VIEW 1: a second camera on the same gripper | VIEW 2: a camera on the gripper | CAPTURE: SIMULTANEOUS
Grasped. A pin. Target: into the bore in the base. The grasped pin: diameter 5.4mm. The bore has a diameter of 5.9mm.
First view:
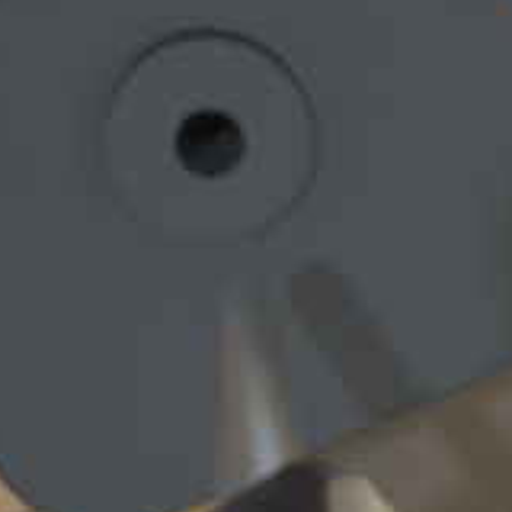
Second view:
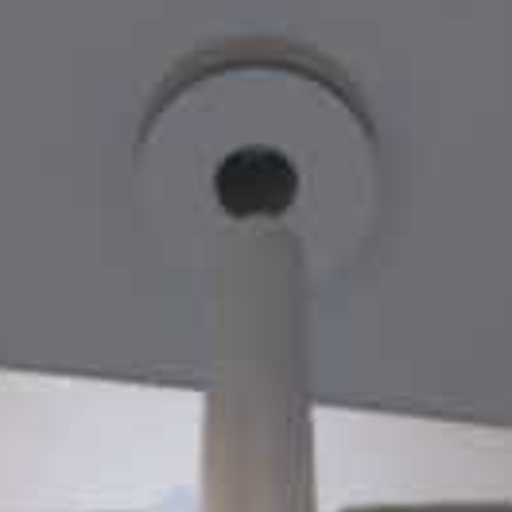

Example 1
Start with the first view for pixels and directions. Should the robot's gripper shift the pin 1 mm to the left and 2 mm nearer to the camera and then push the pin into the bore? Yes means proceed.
Yes. It's already straight, so go ahead.
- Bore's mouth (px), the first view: (209, 143)
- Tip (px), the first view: (235, 270)
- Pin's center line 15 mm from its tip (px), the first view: (248, 369)
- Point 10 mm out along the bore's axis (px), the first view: (211, 191)
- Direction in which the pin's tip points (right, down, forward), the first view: [-0.11, -0.60, 0.79]
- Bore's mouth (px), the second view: (256, 184)
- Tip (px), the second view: (259, 257)
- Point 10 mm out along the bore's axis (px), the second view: (259, 233)
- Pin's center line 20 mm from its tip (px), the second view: (257, 390)
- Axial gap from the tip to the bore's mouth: 20 mm
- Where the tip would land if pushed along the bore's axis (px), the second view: (252, 153)
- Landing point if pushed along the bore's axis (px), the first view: (228, 164)
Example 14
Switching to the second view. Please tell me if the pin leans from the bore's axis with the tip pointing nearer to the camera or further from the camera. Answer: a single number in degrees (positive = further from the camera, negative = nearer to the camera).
1
